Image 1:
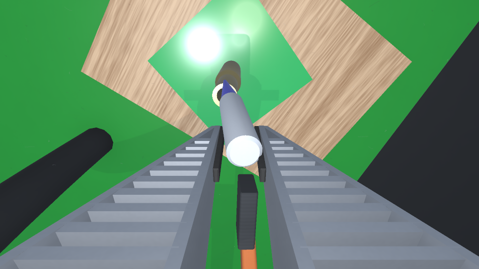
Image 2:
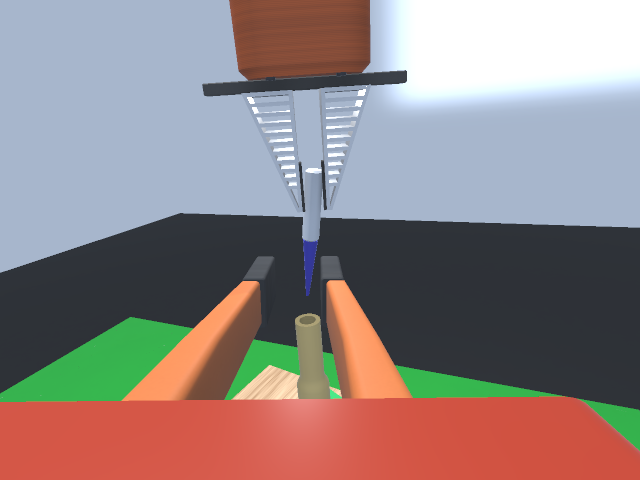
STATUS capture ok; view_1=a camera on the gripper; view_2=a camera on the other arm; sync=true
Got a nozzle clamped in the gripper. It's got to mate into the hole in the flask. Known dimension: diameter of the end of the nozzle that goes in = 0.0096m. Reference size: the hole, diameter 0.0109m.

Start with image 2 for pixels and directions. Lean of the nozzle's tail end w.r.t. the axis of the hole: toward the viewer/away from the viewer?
toward

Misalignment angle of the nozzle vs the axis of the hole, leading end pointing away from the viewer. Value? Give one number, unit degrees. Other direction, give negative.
5

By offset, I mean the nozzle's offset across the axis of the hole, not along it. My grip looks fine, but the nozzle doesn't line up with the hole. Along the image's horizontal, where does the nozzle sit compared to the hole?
To the right of it.

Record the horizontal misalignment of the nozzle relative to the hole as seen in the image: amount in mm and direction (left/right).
1.4 mm right

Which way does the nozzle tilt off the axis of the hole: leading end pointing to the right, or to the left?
left

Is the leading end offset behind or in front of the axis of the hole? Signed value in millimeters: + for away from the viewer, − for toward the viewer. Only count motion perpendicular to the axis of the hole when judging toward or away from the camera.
11.8
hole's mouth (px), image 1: (224, 95)
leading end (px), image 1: (224, 81)
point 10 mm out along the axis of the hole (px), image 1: (223, 99)
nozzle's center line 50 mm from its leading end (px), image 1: (233, 110)
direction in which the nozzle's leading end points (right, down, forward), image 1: [-0.12, -0.45, 0.89]
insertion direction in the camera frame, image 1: [0.00, -0.38, 0.93]
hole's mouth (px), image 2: (307, 320)
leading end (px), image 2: (307, 295)
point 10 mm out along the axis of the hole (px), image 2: (306, 306)
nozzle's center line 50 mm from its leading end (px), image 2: (311, 225)
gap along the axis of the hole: 12.1 mm
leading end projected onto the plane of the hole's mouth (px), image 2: (308, 311)
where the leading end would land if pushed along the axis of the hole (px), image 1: (225, 78)
